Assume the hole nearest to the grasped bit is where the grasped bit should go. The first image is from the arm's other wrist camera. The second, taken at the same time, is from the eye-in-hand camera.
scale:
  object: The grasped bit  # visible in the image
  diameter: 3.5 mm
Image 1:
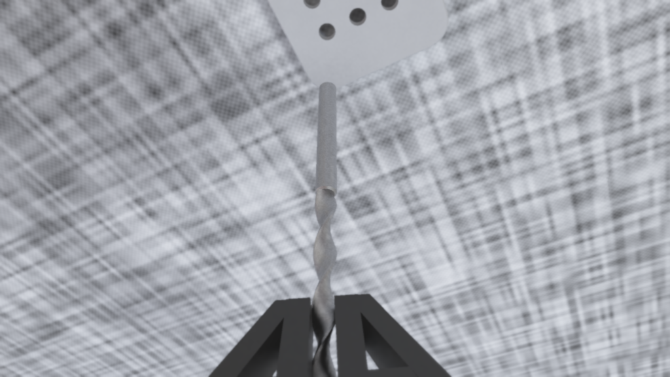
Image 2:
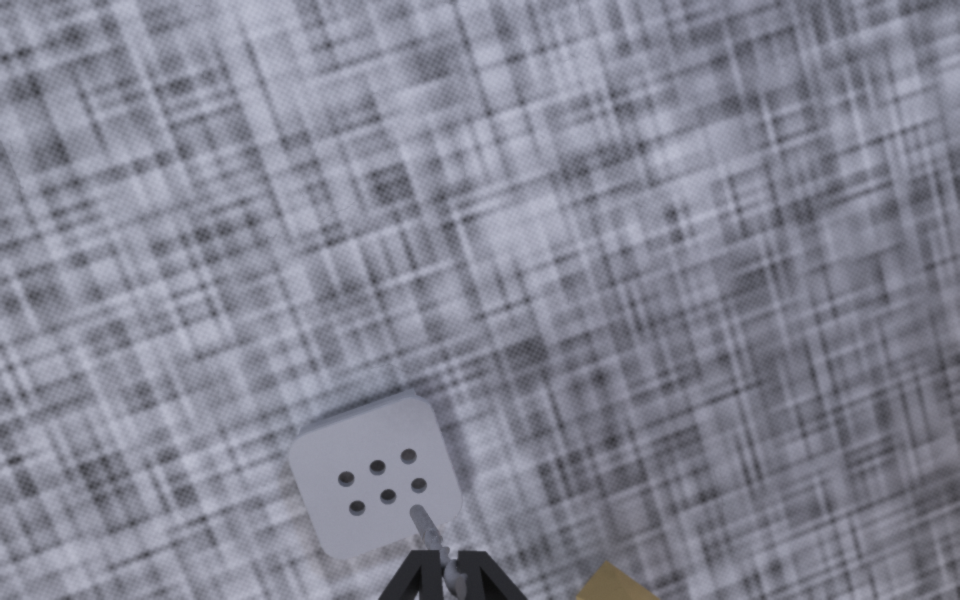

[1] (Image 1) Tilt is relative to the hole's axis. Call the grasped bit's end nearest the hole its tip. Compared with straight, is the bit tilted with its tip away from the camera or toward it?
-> It's tilted with its tip toward the camera.
